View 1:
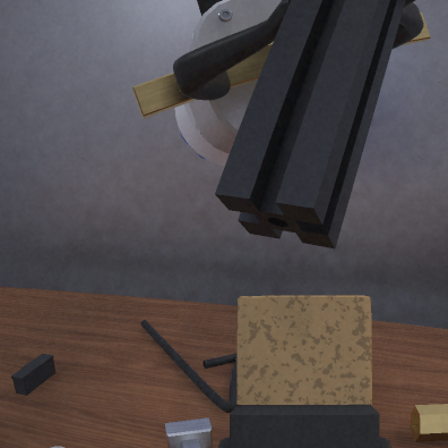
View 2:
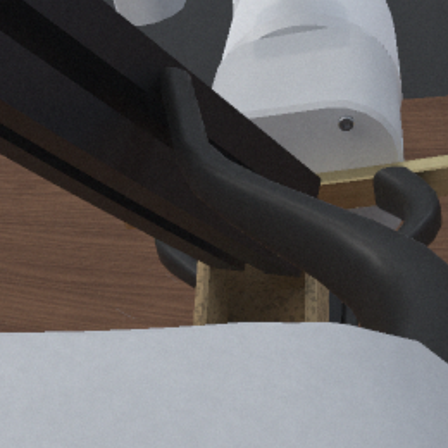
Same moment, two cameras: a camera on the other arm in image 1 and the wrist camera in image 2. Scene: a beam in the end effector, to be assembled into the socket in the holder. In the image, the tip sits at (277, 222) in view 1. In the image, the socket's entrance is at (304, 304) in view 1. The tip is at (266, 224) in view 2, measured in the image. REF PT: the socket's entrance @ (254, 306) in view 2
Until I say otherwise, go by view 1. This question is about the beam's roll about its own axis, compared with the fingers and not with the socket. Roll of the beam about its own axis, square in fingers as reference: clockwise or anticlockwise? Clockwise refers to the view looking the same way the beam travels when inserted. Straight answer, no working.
clockwise
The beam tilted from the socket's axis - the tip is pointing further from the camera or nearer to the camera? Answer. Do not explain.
nearer
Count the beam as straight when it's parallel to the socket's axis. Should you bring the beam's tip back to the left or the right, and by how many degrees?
The right, 16°
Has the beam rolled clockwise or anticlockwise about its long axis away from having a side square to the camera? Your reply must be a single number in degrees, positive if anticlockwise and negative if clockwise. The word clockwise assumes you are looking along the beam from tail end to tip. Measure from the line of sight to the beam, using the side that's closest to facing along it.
-23
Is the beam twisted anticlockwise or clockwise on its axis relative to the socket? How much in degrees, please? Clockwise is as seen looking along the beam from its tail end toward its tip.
clockwise, 15°
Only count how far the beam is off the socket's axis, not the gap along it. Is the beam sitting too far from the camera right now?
No
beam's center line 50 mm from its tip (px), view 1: (340, 35)
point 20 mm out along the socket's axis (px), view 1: (304, 216)
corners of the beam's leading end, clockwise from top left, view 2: (236, 176), (321, 178), (300, 277), (212, 267)
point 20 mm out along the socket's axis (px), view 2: (233, 275)
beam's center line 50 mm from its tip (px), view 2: (119, 128)
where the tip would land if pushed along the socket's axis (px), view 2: (280, 251)
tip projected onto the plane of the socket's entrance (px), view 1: (277, 296)
